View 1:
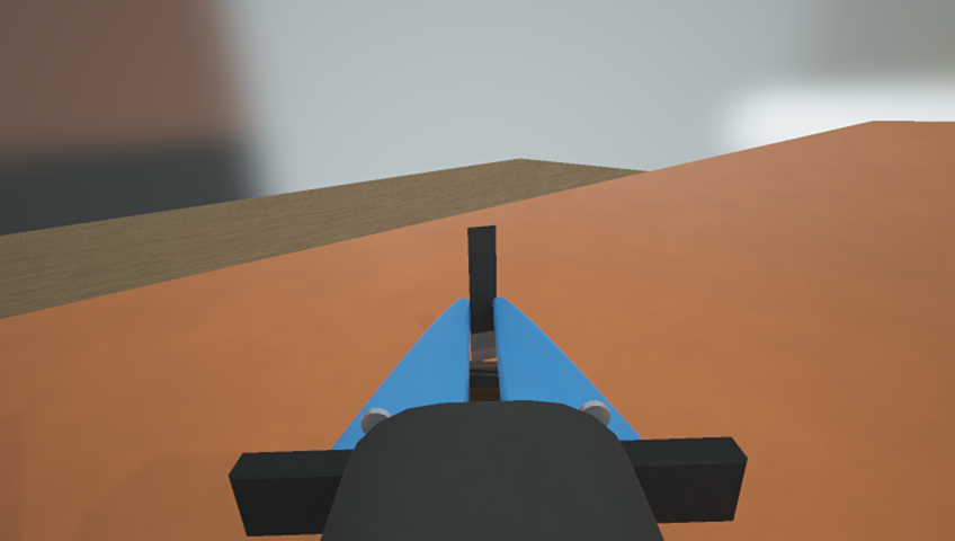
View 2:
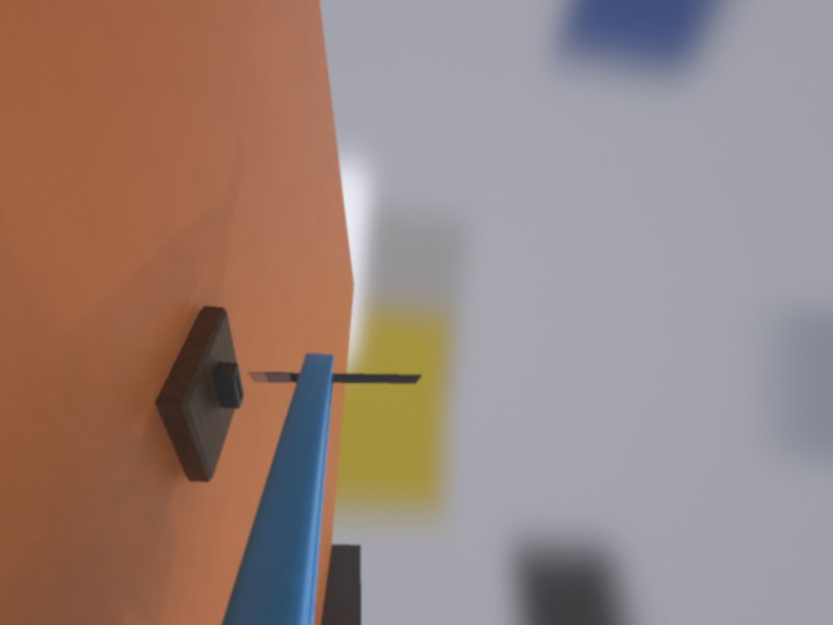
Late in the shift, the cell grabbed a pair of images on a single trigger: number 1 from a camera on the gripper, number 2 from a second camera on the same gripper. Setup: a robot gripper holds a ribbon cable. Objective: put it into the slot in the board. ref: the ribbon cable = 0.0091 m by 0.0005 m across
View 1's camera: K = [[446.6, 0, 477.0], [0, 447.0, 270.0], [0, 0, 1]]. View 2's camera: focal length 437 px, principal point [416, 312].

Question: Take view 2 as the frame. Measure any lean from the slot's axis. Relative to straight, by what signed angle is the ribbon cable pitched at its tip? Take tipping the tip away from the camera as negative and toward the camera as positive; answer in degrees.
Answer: +3°
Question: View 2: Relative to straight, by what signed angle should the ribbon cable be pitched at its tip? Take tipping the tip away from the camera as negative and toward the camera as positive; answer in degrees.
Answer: -3°
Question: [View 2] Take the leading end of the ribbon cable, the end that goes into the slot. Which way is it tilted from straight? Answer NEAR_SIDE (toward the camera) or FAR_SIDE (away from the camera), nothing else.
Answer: NEAR_SIDE
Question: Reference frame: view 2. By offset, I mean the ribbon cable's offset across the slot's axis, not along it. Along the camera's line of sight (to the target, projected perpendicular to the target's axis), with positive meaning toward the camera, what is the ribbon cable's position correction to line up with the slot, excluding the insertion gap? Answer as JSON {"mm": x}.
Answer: {"mm": 1.8}
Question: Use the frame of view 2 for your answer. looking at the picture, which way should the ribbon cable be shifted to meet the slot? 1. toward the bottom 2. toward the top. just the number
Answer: 1
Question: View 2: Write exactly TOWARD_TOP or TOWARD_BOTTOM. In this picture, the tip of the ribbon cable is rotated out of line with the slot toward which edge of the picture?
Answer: TOWARD_BOTTOM
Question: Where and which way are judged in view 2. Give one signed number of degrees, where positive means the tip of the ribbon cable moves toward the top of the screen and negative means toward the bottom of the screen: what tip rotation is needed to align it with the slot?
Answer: 3
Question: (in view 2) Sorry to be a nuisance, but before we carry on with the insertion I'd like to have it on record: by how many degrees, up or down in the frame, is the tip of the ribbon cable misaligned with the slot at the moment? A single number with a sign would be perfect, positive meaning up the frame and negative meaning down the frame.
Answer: -3°
